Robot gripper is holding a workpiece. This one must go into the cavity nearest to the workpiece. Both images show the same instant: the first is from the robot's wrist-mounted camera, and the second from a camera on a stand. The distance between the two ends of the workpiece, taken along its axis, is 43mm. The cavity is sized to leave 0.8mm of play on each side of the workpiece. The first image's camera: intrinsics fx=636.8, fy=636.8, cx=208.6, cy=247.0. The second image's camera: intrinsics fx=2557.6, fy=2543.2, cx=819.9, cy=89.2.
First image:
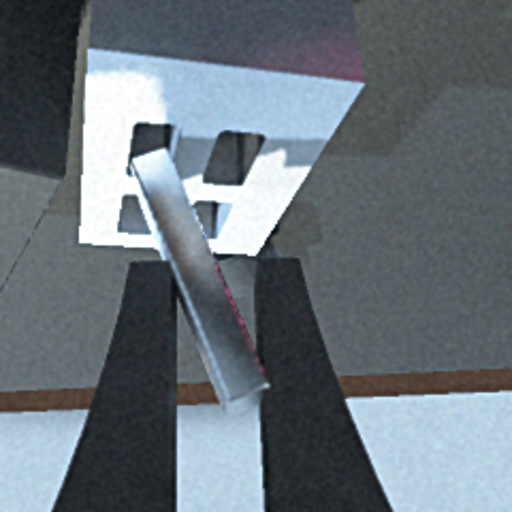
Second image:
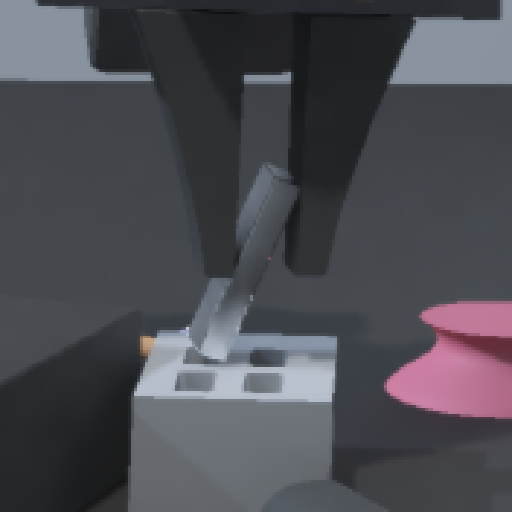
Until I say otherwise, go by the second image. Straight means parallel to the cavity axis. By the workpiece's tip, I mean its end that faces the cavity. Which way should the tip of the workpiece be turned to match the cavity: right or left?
Right
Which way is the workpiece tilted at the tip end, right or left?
Left
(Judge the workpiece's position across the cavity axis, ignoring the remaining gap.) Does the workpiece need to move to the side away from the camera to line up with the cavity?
Yes
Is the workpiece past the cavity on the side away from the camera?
No
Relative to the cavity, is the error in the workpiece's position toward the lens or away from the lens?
Toward the lens
